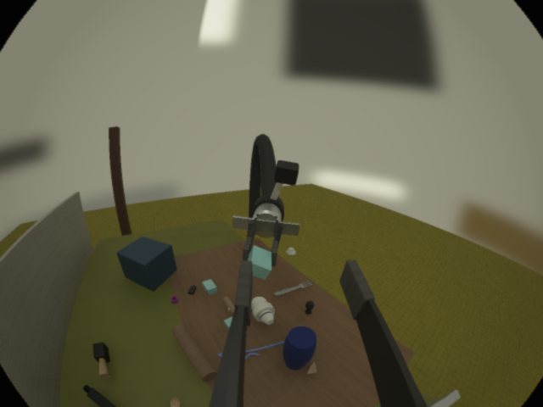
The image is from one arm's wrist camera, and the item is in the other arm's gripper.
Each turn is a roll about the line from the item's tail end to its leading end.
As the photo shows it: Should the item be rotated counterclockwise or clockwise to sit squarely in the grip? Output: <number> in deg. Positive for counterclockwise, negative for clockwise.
20
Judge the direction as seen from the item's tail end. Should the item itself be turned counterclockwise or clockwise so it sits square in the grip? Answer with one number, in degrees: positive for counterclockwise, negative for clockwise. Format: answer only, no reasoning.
-20
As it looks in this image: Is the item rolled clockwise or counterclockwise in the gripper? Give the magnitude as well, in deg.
Clockwise, 20°
